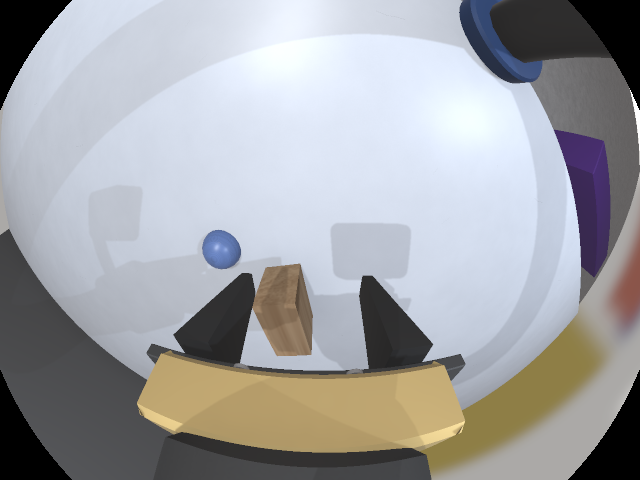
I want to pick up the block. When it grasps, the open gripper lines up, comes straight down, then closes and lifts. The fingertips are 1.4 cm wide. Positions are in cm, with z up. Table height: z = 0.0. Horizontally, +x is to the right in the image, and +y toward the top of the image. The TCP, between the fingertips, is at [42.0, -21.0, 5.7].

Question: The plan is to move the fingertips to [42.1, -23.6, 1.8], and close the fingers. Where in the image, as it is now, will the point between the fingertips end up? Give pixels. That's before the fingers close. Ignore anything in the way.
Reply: [312, 279]

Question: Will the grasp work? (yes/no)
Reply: no

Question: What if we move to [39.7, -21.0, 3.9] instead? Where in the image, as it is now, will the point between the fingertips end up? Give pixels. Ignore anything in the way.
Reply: [270, 266]

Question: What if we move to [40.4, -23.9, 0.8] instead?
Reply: [291, 275]

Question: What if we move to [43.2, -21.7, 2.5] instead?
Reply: [327, 263]

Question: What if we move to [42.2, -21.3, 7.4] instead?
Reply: [309, 312]

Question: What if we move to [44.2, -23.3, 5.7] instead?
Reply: [345, 314]
